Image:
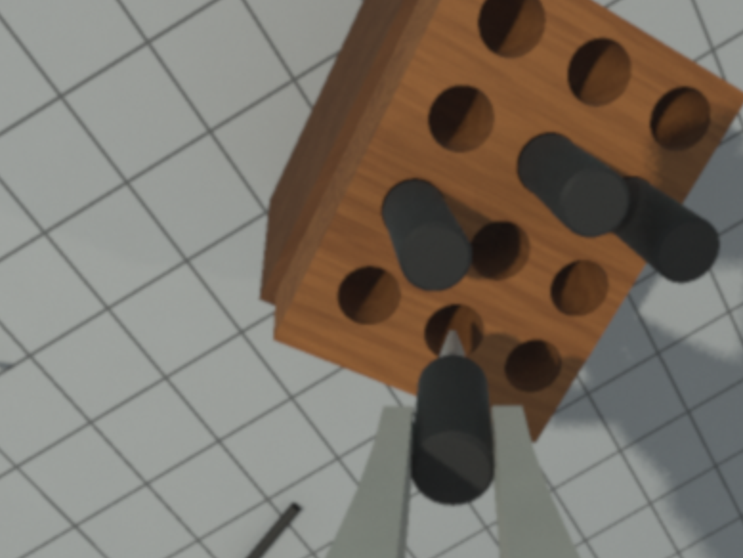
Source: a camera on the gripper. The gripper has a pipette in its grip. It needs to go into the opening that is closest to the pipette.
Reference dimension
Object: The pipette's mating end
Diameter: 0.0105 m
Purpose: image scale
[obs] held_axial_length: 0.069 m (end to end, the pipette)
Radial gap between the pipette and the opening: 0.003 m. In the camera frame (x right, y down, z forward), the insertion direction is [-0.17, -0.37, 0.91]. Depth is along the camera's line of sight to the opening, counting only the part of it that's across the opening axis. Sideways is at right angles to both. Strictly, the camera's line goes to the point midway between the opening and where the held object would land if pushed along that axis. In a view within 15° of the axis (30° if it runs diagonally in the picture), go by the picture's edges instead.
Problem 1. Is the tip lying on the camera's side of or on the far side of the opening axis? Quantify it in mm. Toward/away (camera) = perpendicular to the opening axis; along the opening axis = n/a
3.2 mm to the camera's side
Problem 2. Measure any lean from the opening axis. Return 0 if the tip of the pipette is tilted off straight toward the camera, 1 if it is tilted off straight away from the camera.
1
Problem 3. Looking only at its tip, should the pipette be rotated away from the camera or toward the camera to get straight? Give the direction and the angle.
Toward the camera, 6°
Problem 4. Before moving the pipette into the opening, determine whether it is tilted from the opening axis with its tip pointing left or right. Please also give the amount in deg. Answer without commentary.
8° right
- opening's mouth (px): [454, 332]
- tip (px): [452, 334]
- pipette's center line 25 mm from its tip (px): [452, 373]
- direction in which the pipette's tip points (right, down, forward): [0.00, -0.33, 0.94]
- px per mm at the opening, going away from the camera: 3.3
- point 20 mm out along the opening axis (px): [467, 364]
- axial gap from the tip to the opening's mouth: 7.1 mm
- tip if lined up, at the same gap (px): [458, 343]
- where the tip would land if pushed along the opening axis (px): [448, 323]
